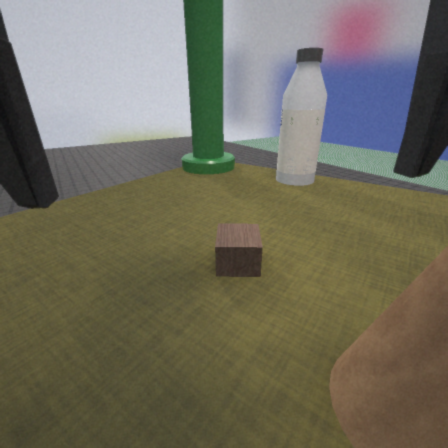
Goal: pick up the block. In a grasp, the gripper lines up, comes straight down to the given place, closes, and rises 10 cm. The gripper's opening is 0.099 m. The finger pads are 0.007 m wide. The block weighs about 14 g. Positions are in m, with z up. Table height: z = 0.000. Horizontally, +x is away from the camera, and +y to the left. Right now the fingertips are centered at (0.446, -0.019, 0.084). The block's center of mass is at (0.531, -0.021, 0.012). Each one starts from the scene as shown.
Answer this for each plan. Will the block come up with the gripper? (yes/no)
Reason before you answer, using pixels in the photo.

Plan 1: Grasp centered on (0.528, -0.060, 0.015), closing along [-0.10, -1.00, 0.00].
Open fingertips: (223, 242) and (370, 248)
Their height above the table: 0.015 m
Way in: a finger hits the block at (220, 235).
Answer: no

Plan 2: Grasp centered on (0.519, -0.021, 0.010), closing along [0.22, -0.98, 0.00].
Open fingertips: (162, 270) and (306, 251)
Their height above the table: 0.010 m
Way in: clear.
The fingers overlap it by 0.013 m from their tips.
Width at the pads: 0.031 m
Once gripped, the pads press on it about 5° from head-on.
Weight: about 14 g
Center of mass: (238, 248), 0.013 m horizontally from the middle of where it's gripped
The pads can hold that.
Answer: yes

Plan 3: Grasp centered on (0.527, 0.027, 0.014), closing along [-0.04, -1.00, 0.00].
Open fingertips: (97, 247) and (240, 249)
Their height above the table: 0.014 m
Way in: a finger hits the block at (242, 236).
Answer: no

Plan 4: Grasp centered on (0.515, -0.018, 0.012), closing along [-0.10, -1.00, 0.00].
Open fingertips: (160, 257) and (312, 265)
Their height above the table: 0.012 m
Way in: clear.
The fingers overlap it by 0.011 m from their tips.
Width at the pads: 0.029 m
Once gripped, the pads press on it head-on.
Weight: about 14 g
Center of mass: (238, 248), 0.016 m horizontally from the middle of where it's gripped
The pads can hold that.
Answer: yes

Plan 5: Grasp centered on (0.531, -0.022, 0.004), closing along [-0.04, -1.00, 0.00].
Open fingertips: (171, 255) and (309, 257)
Their height above the table: 0.004 m
Way in: clear.
The fingers overlap it by 0.019 m from their tips.
Width at the pads: 0.029 m
Once gripped, the pads press on it head-on.
Weight: about 14 g
Center of mass: (238, 248), 0.001 m horizontally from the middle of where it's gripped
The pads can hold that.
Answer: yes

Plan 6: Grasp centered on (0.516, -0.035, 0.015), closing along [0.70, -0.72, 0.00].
Open fingertips: (201, 293) and (300, 230)
Their height above the table: 0.015 m
Way in: clear.
The fingers overlap it by 0.008 m from their tips.
They only catch its edge, so the first finger pushes it aside.
Answer: no

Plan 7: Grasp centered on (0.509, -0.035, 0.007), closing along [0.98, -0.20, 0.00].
Open fingertips: (252, 336) and (265, 235)
Their height above the table: 0.007 m
Way in: clear.
The fingers overlap it by 0.016 m from their tips.
They only catch its edge, so the first finger pushes it aside.
Answer: no

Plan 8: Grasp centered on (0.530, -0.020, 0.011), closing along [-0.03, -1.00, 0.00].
Open fingertips: (167, 249) and (308, 250)
Their height above the table: 0.011 m
Way in: clear.
The fingers overlap it by 0.012 m from their tips.
Width at the pads: 0.029 m
Once gripped, the pads press on it head-on.
Weight: about 14 g
Center of mass: (238, 248), 0.000 m horizontally from the middle of where it's gripped
The pads can hold that.
Answer: yes
